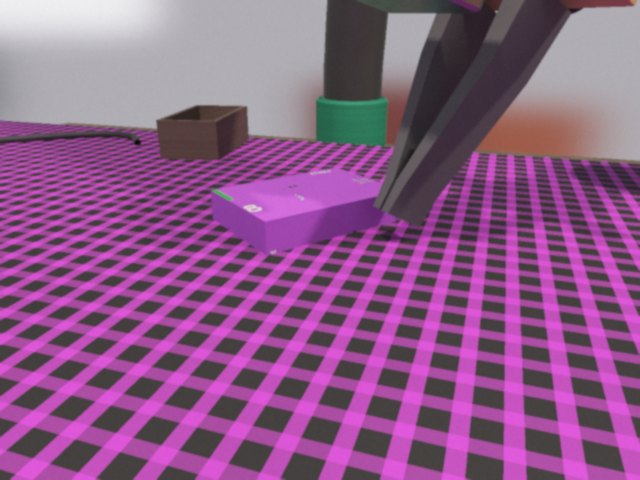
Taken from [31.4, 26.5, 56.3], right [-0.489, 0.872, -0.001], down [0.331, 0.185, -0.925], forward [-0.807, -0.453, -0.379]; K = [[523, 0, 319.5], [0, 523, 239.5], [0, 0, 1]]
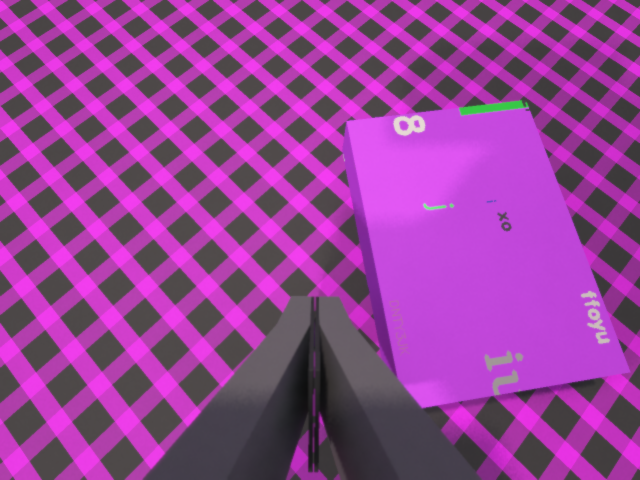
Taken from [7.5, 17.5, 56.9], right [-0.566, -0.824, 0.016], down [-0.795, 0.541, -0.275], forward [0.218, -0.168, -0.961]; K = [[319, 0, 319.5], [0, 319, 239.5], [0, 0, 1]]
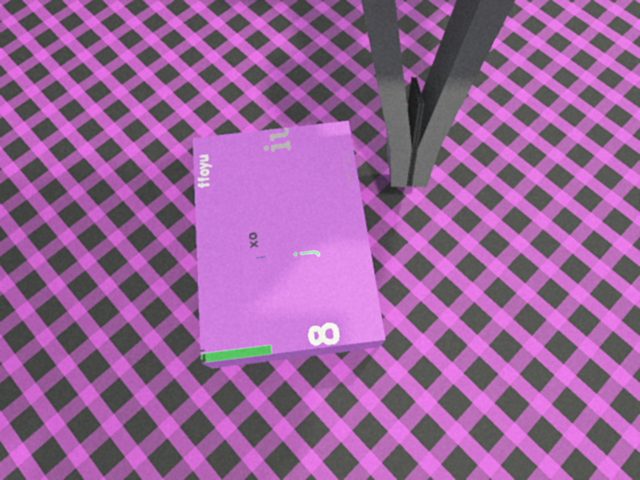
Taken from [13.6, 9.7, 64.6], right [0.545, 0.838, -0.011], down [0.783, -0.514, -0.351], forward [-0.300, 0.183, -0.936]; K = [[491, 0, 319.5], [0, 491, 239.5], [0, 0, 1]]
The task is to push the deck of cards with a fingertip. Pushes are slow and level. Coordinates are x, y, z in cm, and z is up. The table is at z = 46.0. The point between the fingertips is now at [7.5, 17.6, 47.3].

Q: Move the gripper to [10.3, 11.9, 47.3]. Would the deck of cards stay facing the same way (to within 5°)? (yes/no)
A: no

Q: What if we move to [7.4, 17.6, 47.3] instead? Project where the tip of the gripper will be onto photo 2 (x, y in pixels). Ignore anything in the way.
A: [315, 333]
